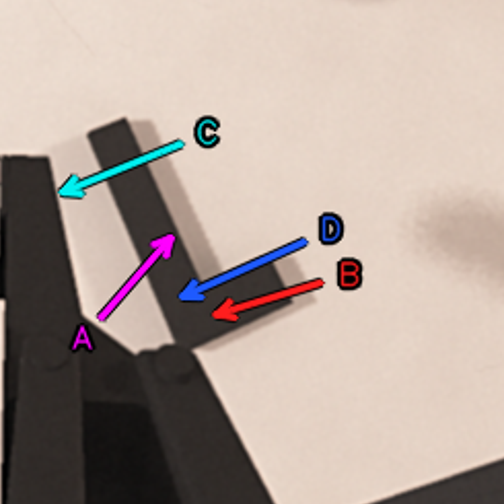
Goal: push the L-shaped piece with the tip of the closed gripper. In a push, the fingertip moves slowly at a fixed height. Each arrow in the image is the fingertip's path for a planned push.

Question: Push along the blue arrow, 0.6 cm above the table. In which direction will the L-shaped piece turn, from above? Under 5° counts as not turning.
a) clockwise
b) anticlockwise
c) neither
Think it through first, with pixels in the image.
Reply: The push goes from [303, 242] to [183, 296].
In the image, it goes mostly left.
The center of mass is at [173, 243].
The push's line passes below the center of mass.
Pushing left, below the center of mass, turns it clockwise.
Answer: a
